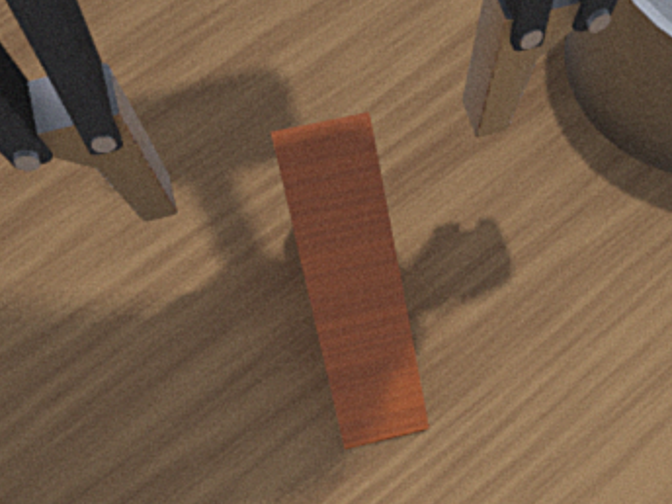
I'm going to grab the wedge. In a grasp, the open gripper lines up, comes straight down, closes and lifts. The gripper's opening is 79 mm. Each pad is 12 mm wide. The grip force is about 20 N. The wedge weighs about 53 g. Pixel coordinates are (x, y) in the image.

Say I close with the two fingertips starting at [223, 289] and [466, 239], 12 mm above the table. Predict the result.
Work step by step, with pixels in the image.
Way in: clear.
The fingers overlap it by 28 mm from their tips.
Width at the pads: 26 mm
Once gripped, the pads press on it head-on.
Weight: about 53 g
Center of mass: [347, 268], 4 mm horizontally from the middle of where it's gripped
The pads can hold that.
Answer: It's held firmly, and lifts cleanly.
